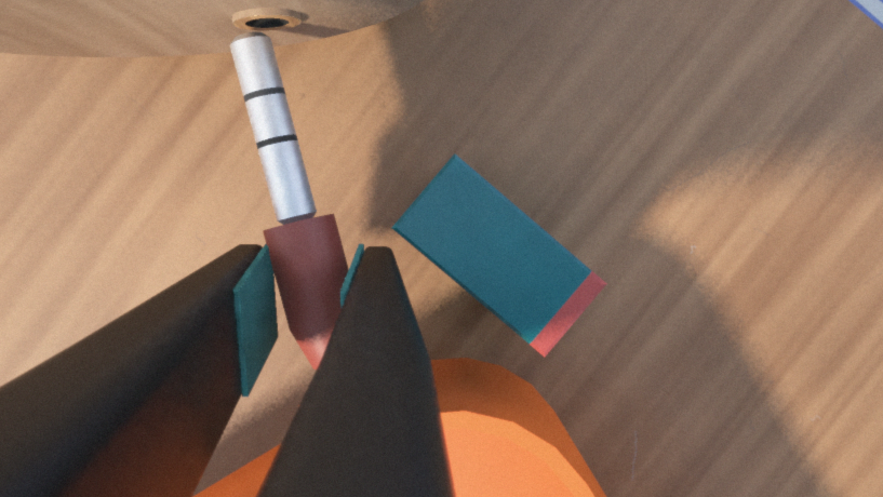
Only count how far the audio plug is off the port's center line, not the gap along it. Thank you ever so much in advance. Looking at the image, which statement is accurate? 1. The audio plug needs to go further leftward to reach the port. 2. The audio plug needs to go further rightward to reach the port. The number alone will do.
2
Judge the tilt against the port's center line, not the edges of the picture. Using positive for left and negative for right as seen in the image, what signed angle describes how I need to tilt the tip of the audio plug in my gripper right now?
-8°
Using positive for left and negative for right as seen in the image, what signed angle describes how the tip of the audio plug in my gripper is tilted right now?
8°
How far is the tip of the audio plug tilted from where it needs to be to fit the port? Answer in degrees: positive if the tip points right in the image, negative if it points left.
-8°
